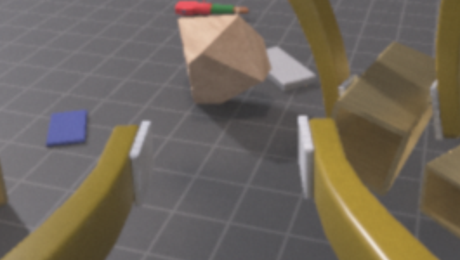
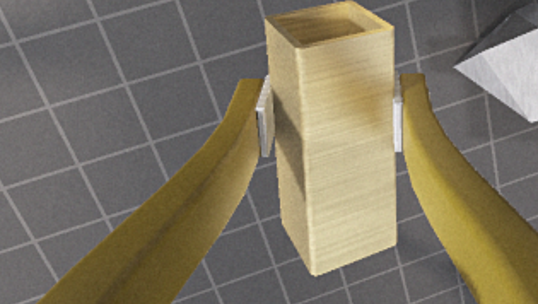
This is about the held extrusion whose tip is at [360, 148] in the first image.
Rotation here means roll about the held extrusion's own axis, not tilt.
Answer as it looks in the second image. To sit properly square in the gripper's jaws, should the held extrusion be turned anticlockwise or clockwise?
Clockwise
